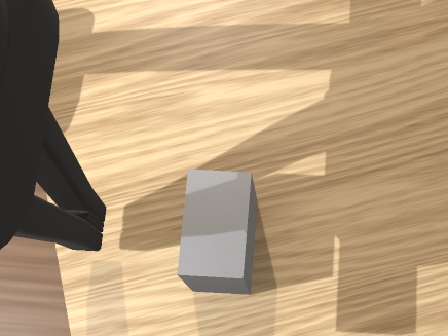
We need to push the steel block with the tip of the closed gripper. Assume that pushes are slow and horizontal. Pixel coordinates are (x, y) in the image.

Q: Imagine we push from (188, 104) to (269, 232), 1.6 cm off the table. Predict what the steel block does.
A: It slides, and turns clockwise by about 40° (seen from above).
